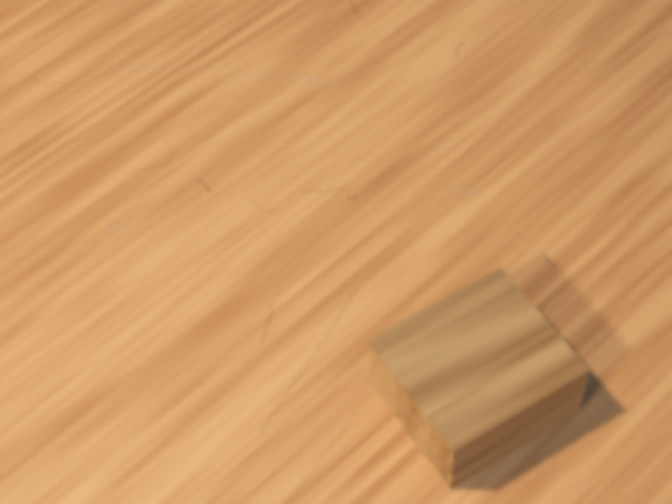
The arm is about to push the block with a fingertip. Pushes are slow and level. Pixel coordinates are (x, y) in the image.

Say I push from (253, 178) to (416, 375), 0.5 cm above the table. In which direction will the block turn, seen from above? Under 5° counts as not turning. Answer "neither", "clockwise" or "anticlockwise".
anticlockwise
